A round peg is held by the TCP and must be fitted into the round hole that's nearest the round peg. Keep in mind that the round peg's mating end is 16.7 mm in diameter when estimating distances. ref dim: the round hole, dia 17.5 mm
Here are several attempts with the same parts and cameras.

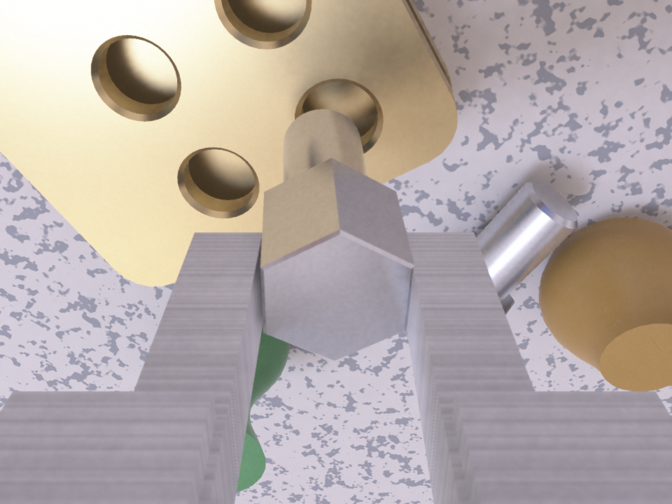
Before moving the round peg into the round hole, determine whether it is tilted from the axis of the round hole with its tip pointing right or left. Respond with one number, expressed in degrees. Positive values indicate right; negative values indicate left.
-6.4

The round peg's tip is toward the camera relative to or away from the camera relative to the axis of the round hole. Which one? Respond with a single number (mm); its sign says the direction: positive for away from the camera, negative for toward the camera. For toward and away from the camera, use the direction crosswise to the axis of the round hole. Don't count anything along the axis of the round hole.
+1.9

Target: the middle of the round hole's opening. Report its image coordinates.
(338, 121)

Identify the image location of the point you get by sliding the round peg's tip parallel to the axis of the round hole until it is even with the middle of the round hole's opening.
(324, 126)

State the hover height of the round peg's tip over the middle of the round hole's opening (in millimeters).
7.6

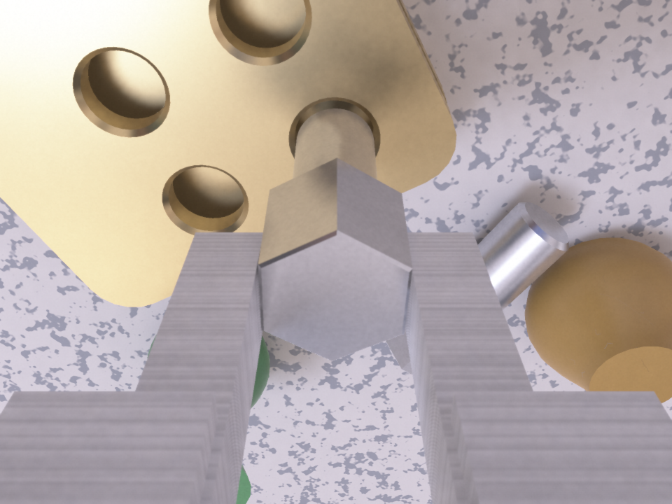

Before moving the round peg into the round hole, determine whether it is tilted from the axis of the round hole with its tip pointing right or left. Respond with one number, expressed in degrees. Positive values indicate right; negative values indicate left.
+0.1

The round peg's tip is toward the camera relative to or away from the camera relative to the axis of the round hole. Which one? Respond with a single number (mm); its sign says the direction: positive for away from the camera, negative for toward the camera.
+0.2

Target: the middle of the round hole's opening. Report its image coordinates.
(334, 140)

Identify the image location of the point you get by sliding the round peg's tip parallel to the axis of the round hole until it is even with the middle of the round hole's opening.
(335, 141)

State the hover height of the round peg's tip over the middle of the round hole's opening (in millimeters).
0.2

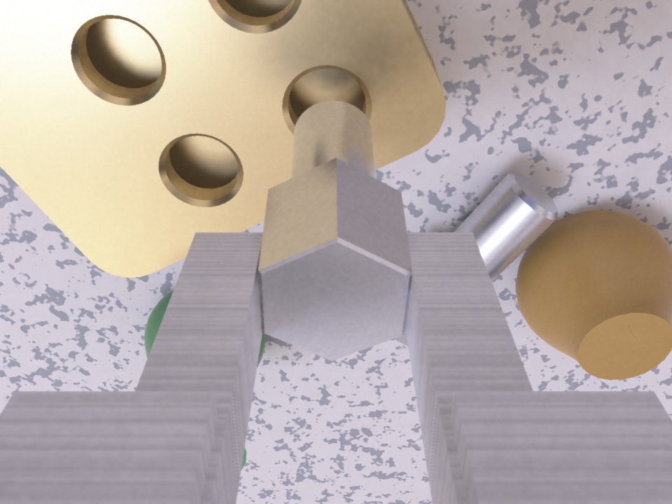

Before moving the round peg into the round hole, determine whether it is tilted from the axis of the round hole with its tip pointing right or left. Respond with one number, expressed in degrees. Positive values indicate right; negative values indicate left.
-0.3

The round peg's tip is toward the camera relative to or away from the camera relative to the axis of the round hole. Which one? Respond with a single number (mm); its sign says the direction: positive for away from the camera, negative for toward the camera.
+2.1

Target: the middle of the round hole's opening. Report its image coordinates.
(327, 108)

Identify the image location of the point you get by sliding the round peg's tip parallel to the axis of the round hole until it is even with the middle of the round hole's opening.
(333, 117)

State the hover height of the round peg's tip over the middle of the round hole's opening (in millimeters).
7.7

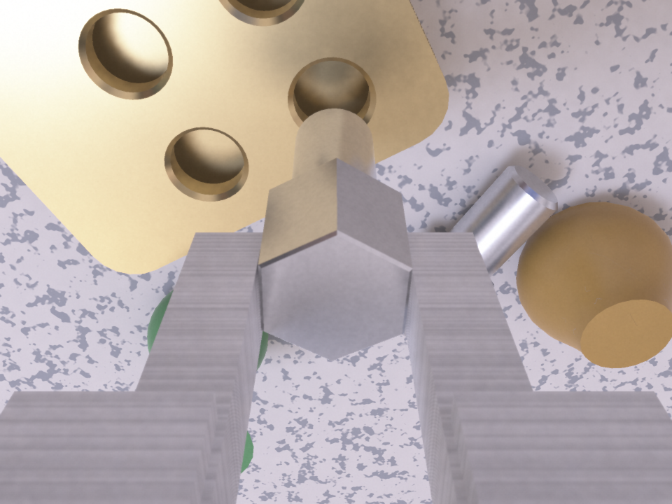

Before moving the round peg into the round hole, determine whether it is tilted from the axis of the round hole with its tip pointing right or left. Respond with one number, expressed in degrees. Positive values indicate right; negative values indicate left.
+1.5

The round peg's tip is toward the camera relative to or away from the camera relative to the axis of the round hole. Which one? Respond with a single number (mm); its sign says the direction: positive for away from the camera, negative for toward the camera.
+5.0

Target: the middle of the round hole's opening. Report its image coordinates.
(332, 100)

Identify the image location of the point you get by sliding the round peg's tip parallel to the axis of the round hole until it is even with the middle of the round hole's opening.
(333, 121)

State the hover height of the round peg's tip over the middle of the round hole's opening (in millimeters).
10.4

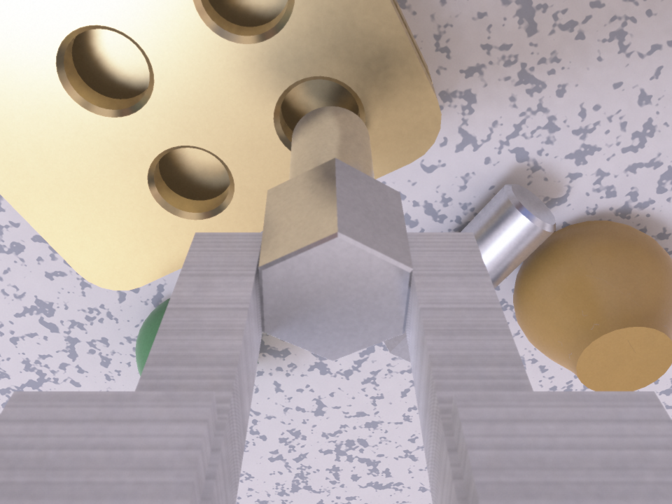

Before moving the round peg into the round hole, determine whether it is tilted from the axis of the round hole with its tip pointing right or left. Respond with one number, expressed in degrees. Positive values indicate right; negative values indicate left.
-0.8

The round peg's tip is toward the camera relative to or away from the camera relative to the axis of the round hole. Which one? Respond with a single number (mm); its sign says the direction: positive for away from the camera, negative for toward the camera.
+3.2

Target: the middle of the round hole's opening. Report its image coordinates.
(319, 120)

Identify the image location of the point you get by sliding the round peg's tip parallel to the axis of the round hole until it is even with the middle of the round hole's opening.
(330, 133)

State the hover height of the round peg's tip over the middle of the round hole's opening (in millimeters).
2.7

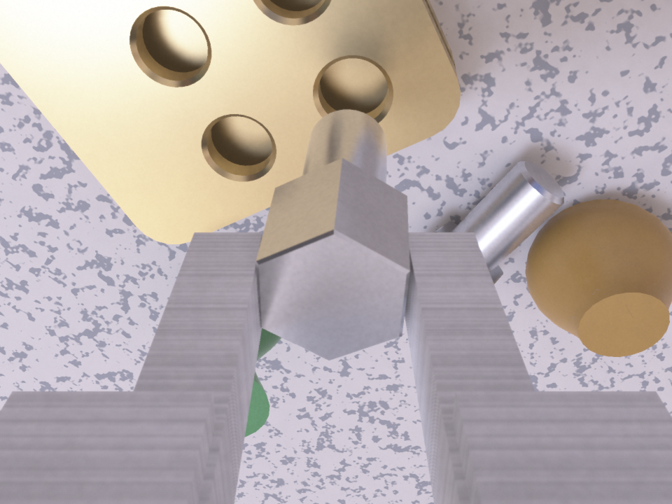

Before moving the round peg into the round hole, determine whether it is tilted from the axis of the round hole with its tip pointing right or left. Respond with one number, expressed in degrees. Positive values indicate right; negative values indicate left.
+0.1

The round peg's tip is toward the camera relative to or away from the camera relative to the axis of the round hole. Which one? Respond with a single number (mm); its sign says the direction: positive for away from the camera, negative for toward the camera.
0.0

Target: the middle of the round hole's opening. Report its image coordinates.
(352, 94)

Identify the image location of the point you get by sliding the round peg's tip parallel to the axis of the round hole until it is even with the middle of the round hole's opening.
(353, 94)

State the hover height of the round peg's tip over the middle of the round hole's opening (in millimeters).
25.6

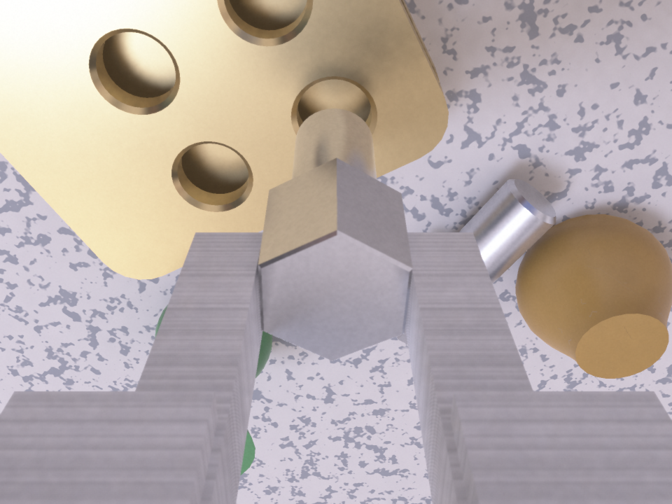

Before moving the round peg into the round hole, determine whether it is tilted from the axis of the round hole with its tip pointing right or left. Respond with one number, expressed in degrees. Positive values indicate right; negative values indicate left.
0.0

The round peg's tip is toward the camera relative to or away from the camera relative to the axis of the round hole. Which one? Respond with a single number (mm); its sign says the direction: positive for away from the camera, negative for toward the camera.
0.0

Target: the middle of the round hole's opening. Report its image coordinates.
(334, 117)

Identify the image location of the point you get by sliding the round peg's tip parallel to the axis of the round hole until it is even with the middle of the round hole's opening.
(334, 117)

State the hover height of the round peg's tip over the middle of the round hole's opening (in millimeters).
11.9
